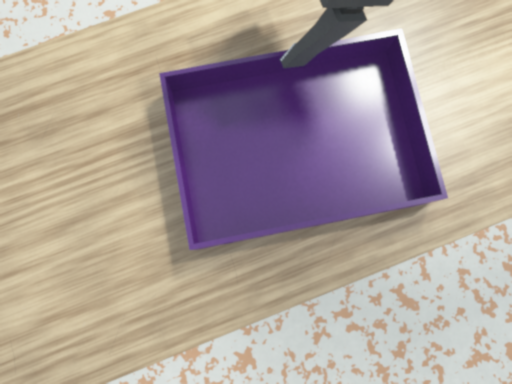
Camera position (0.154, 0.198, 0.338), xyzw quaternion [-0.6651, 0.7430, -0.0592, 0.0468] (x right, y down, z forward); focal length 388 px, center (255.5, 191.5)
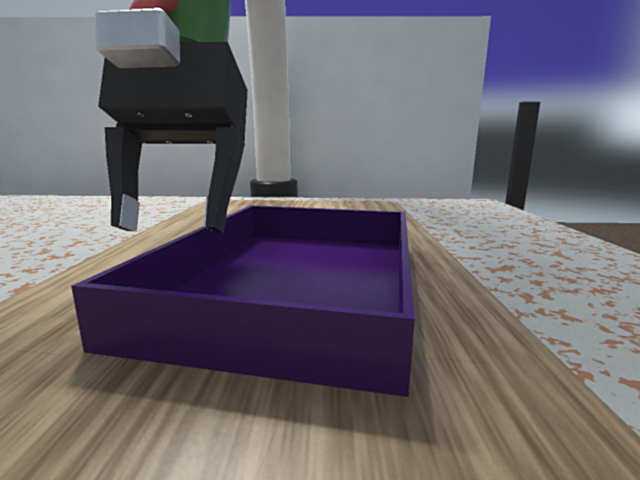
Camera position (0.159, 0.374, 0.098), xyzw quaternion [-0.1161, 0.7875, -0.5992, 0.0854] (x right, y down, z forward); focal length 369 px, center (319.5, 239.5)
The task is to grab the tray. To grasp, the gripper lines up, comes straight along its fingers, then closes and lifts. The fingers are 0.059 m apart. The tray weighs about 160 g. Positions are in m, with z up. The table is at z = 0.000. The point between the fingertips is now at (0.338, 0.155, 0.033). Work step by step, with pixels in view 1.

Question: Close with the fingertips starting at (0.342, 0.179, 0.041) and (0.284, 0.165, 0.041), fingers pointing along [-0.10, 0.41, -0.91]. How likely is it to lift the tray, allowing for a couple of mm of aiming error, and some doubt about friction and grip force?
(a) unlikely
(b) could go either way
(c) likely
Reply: Open fingertips: (250, 20) and (275, 84)
Their height above the table: 0.041 m
Way in: clear.
Between the pads: nothing. They close 0.005 m short of it.
Answer: a
